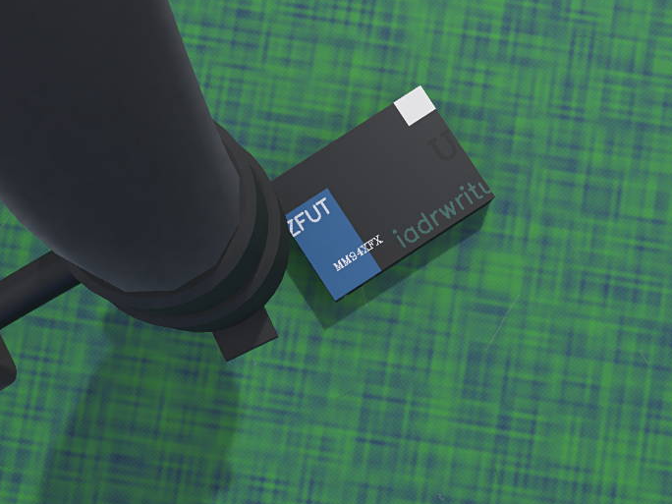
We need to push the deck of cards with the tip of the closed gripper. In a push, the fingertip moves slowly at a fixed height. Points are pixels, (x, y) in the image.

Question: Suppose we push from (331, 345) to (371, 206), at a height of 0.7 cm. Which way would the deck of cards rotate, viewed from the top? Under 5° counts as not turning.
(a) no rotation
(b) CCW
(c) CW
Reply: c
